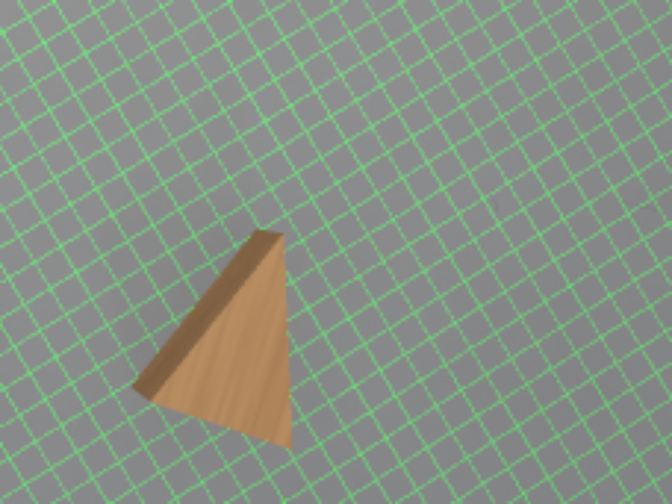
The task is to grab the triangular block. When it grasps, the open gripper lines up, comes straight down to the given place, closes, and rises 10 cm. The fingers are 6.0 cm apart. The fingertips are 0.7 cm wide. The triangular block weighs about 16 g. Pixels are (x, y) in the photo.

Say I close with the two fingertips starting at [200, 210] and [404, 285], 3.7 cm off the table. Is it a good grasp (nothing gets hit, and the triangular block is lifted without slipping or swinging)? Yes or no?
No
